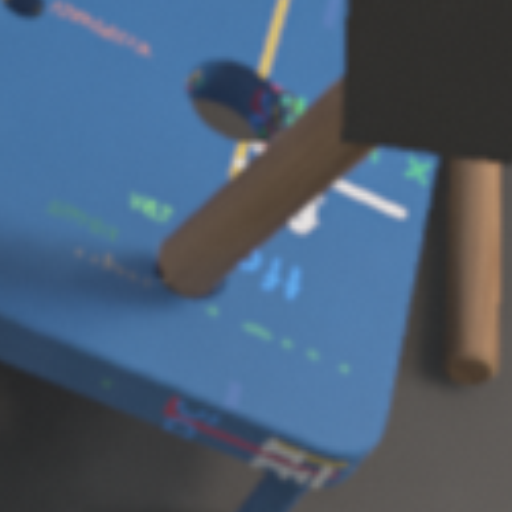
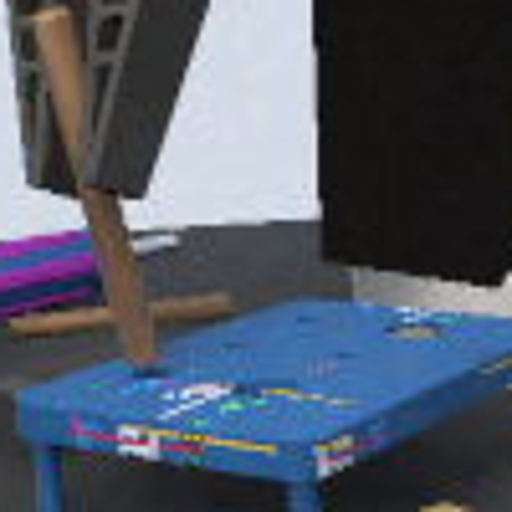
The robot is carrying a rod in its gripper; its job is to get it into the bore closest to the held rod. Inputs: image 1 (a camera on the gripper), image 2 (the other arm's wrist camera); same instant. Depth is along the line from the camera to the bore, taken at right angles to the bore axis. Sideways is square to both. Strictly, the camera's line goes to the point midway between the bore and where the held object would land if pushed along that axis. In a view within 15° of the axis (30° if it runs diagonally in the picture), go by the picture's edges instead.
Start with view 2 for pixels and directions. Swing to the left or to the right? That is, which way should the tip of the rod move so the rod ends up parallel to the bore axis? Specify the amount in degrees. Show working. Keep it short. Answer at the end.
Tip at (144, 360)
50 mm back along its center line: (77, 117)
If it were straight, that would be at (124, 102)
The difference has a component of 46.8 px to the left
At about 5.42 px/mm, that's 46.8 / 5.42 = 8.6 mm
Its rear end leans asin(8.6 / 50) = 10° that way, so its tip points to the right
Answer: Left, 10°

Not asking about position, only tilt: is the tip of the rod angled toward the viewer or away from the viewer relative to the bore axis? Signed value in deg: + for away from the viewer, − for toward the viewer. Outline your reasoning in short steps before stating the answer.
If it were straight, the rod would be seen about 77° from end-on
It's seen about 68° from end-on
Its rear end leans 77 - 68 = 9° toward the viewer, so its tip points away from the viewer
Answer: +9

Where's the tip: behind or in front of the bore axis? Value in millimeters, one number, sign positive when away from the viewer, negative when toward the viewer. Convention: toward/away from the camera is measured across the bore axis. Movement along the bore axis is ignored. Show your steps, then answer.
View 2: tip at (144, 360), bore at (152, 374)
View 1: tip at (182, 269), bore at (189, 267)
Let g be the gap along the axis, d the offset away from view 2's camera, and s the offset to the right in view 2
s ≈ -1.4 mm
In view 2 it looks 2.8 mm out along the axis: 0.97 g + 0.23 d = 2.8
In view 1 it looks -0.5 mm out along the axis: 0.69 g - 0.56 d + 0.45 s = -0.5
Solving: g = 2.3 mm, d = 2.6 mm
Answer: +2.6

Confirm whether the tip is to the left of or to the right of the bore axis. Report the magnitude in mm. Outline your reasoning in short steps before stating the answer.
Tip at (144, 360), bore at (152, 374)
Gap along the axis ≈ 2.3 mm
Pushed straight in, it lands at (144, 371)
Its miss has a component of 7.1 px to the left
Scale that way ≈ 5.17 px/mm
Offset = 7.1 / 5.17 = 1.4 mm
Answer: Left, 1.4 mm

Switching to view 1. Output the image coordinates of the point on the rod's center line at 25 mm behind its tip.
(328, 140)

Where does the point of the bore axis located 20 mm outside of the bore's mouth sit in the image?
(260, 141)

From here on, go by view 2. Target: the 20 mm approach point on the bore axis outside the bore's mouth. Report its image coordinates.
(144, 272)

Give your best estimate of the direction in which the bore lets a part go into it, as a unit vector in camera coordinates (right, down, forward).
[0.06, 0.95, 0.32]

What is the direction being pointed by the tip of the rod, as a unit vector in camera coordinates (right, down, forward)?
[0.22, 0.85, 0.48]

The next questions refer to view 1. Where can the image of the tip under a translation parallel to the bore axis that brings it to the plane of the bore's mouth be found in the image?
(175, 281)

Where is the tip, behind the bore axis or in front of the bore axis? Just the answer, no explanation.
In front

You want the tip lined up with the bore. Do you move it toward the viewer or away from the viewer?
Away
